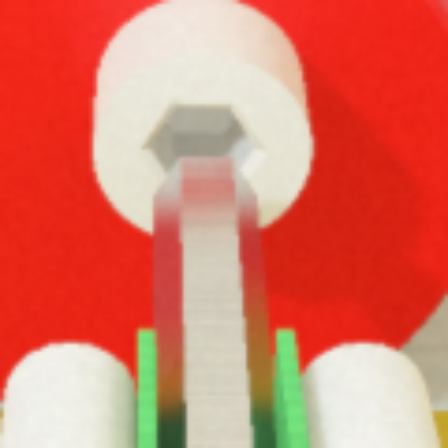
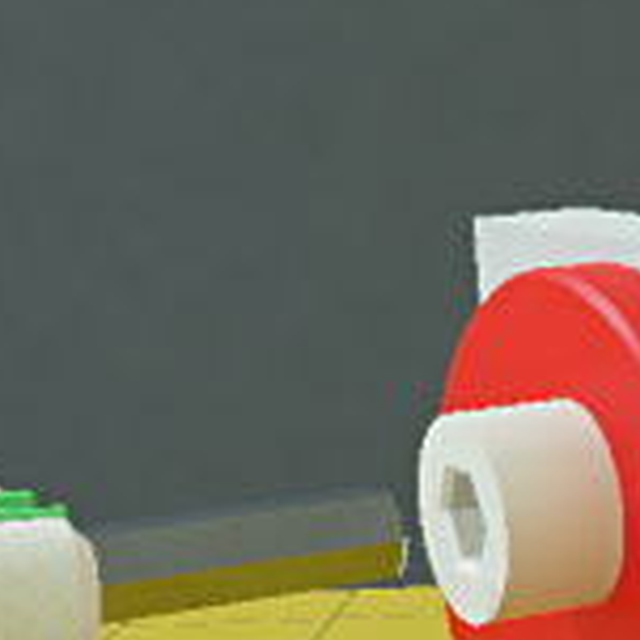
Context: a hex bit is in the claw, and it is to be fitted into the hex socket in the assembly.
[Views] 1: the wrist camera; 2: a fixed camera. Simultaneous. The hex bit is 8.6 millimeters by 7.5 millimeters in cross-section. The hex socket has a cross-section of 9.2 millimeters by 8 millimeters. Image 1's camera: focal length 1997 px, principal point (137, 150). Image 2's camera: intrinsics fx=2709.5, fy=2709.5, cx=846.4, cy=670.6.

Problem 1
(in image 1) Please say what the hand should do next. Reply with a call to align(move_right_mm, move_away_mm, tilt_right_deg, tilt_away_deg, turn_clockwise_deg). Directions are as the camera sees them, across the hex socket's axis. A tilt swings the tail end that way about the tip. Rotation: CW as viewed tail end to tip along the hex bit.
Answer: align(-0.1, 0.0, 0, 0, 0)
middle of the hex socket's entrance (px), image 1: (202, 152)
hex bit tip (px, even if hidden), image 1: (205, 192)
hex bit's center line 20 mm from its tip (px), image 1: (211, 332)
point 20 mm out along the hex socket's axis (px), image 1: (207, 282)
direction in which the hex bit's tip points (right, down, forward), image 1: [0.01, -0.50, 0.87]
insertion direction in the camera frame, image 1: [0.01, -0.50, 0.86]
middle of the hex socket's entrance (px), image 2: (461, 520)
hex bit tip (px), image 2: (391, 530)
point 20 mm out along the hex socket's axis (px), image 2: (245, 553)
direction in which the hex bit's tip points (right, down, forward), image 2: [0.85, -0.17, 0.50]
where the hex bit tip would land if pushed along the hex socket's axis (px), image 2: (462, 520)
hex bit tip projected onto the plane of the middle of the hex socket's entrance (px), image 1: (203, 152)

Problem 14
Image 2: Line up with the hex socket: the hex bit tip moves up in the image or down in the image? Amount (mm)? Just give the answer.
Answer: 0.0 mm
